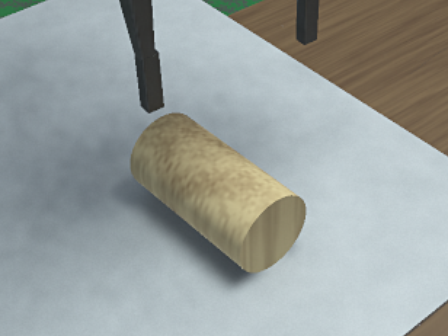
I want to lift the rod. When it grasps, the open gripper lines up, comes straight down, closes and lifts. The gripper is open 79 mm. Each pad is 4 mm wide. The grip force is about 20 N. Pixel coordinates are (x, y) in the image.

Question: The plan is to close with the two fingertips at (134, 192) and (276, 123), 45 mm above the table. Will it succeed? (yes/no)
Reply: no
